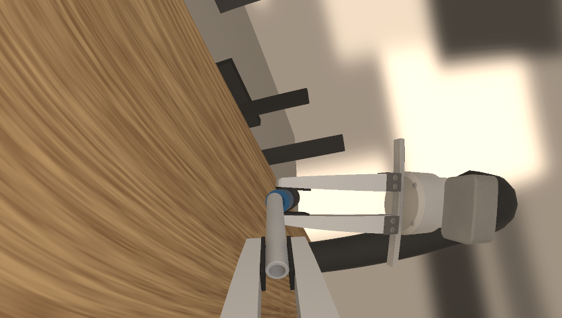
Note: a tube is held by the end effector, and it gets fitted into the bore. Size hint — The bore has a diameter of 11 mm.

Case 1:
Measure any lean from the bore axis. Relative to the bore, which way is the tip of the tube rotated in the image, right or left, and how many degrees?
Left, 12 degrees
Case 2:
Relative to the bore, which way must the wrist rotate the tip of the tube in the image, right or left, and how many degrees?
Right, 12 degrees
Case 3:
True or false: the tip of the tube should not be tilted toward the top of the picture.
True
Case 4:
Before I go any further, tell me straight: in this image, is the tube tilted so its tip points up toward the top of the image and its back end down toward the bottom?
Yes
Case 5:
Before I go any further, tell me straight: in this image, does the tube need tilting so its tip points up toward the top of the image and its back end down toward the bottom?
No
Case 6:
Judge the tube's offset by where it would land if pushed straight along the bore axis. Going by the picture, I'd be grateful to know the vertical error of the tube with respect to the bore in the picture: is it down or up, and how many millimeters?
Up, 2 mm
